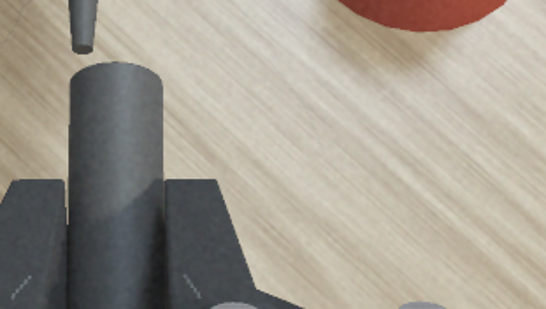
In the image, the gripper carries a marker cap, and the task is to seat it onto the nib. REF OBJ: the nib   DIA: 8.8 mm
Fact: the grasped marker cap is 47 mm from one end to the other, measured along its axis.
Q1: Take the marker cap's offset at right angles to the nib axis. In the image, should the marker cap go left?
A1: Yes
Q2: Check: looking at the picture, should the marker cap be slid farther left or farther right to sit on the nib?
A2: Farther left
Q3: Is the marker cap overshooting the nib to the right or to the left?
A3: right
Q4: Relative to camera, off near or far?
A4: Near
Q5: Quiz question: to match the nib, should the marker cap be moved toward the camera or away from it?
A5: Away from it
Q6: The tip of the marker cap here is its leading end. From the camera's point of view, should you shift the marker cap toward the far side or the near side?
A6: The far side
